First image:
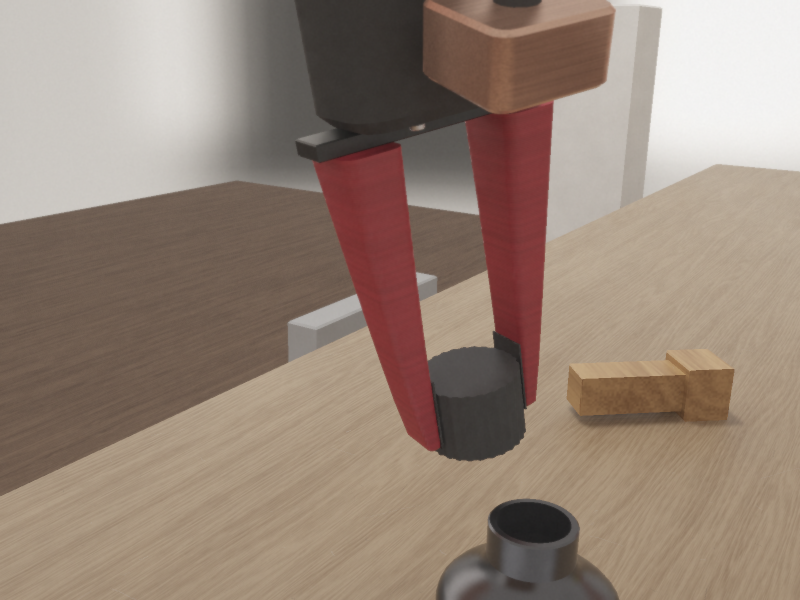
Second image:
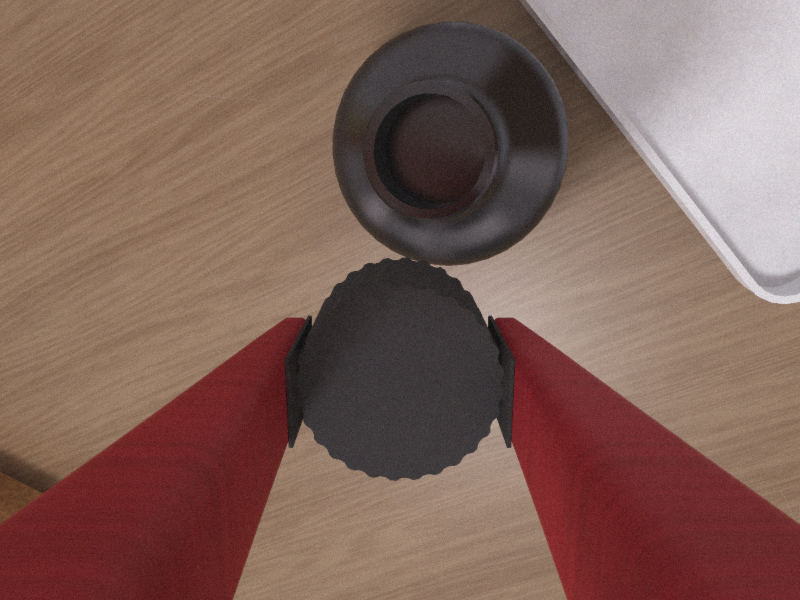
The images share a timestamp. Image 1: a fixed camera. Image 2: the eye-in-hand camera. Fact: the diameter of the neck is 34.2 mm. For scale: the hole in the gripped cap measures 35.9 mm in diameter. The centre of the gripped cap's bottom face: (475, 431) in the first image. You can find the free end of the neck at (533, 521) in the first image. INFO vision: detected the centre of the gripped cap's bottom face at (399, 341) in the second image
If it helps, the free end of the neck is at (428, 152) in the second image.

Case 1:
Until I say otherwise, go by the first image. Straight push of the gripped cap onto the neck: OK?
No. Swing the gripped cap's tail end 8° right and 8° farther from the camera, pivoting on its leading end. Shift the gripped cap 25 mm right and 37 mm closer to the camera. Then push it straight on.
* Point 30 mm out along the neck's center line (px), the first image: (538, 449)
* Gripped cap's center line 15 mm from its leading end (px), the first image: (471, 400)
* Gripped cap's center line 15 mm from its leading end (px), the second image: (399, 362)
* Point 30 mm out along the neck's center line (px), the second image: (405, 156)
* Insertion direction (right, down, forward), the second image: [0.20, -0.25, 0.95]
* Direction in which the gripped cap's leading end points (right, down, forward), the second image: [0.00, -0.24, 0.97]
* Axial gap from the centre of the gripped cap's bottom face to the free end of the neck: 17 mm
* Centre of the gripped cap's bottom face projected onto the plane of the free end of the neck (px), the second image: (412, 321)
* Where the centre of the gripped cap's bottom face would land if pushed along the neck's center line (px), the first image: (474, 468)
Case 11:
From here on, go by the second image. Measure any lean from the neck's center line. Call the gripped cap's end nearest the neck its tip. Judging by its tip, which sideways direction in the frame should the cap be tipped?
Right
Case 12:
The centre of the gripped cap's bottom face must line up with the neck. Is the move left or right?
Right
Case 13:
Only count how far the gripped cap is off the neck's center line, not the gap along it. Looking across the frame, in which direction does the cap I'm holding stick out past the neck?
To the left.
